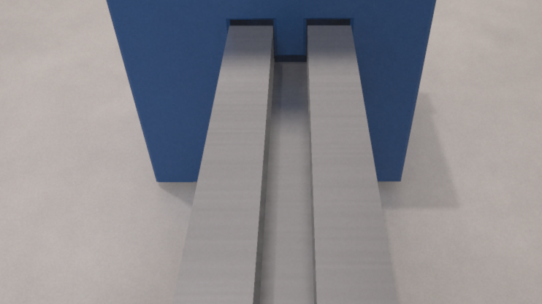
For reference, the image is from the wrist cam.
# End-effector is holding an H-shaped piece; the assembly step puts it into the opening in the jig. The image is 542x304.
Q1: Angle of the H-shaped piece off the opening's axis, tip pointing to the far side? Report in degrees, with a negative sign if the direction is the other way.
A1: 0
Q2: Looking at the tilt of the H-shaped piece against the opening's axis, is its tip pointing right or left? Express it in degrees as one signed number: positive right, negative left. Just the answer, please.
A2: 0
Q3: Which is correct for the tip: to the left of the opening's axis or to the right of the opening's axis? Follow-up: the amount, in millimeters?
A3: 0 mm
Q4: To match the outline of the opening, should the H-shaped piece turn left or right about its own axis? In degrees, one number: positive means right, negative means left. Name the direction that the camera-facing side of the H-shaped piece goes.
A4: 0
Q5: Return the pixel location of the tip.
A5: [290, 73]
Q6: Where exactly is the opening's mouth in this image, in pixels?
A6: [290, 70]
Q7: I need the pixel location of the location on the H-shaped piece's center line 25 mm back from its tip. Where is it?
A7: [290, 123]
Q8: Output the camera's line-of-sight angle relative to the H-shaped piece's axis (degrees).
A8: 35°
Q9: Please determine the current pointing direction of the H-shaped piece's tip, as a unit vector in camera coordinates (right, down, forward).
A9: [0.01, -0.65, 0.76]
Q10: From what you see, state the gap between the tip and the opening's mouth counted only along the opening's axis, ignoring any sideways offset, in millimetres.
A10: 1 mm
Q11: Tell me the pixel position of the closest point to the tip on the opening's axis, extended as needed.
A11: [290, 73]
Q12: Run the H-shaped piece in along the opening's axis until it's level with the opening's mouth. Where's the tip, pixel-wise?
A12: [290, 71]
